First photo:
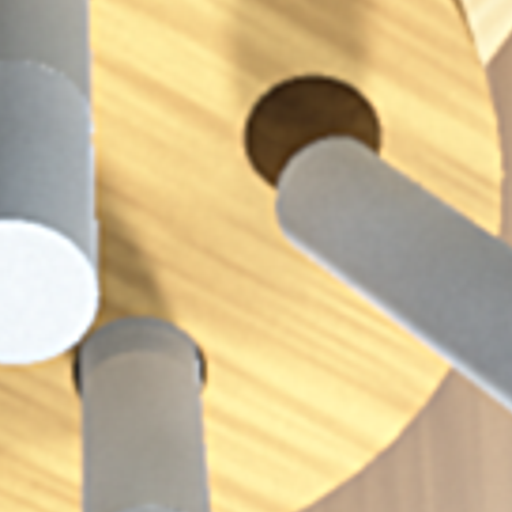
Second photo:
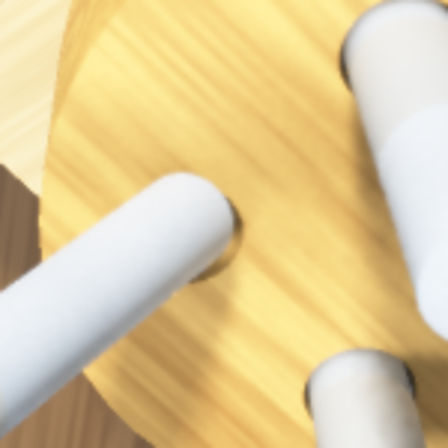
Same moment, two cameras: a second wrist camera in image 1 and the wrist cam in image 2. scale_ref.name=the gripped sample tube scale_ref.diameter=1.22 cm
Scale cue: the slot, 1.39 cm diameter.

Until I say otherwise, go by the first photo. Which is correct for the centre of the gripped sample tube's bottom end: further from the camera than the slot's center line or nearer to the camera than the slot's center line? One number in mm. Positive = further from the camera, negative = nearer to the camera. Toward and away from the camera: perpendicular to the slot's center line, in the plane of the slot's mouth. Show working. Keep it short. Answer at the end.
The first photo: tip at [323, 191], slot at [313, 137]
The second photo: tip at [189, 218], slot at [186, 235]
Let g be the gap along the axis, d the offset away from the first photo's camera, and s the offset to the right in the first photo
s ≈ 0.1 mm
In the first photo it looks 5.4 mm out along the axis: 0.46 g + 0.89 d = 5.4
In the second photo it looks -2.1 mm out along the axis: 0.42 g - 0.9 d - 0.12 s = -2.1
Solving: g = 3.8 mm, d = 4.1 mm
=> 4.1
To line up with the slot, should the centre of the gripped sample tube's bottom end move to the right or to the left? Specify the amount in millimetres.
0.1 mm left
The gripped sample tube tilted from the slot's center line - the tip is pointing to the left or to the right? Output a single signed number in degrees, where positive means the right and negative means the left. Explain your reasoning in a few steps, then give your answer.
Tip at [323, 191]
30 mm back along its center line: [491, 312]
If it were straight, that would be at [351, 349]
The difference has a component of 145.3 px to the right
At about 10.92 px/mm, that's 145.3 / 10.92 = 13.3 mm
Its tail end leans asin(13.3 / 30) = 26° that way, so its tip points to the left
=> -26
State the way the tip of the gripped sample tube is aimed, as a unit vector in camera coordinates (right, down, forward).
[-0.63, -0.45, 0.63]
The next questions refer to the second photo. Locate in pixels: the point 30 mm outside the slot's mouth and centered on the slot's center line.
[191, 347]
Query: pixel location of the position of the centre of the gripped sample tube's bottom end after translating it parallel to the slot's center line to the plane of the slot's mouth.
[188, 205]
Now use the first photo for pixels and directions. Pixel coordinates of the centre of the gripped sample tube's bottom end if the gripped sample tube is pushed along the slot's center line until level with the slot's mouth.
[320, 173]
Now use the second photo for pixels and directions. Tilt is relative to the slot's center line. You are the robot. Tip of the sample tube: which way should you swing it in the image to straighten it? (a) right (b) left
b
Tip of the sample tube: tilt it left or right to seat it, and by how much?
Left by 26°
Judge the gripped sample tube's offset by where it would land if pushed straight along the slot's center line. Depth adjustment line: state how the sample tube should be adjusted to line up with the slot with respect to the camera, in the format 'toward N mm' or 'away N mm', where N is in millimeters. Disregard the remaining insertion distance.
away 4.1 mm
